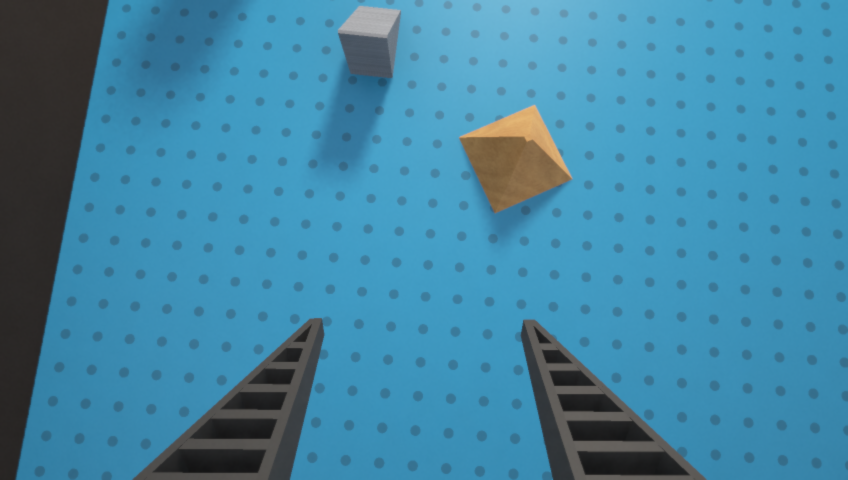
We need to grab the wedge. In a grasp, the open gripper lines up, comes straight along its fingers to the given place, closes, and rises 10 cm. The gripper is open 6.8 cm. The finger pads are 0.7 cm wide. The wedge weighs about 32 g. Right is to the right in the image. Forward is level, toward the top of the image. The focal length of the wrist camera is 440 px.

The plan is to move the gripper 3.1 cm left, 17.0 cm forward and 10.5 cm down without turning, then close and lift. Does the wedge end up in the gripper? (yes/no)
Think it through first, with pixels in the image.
Open fingertips: (319, 44) and (427, 45)
Their height above the table: 2.1 cm
Way in: clear.
The fingers overlap it by 2.1 cm from their tips.
Width at the pads: 2.8 cm
Once gripped, the pads press on it head-on.
Weight: about 32 g
Center of mass: (372, 38)
The pads can hold that.
Answer: yes

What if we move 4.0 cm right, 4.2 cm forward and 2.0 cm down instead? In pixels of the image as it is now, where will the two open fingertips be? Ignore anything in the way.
(437, 217) and (607, 218)

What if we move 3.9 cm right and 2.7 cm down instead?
(434, 322) and (603, 323)
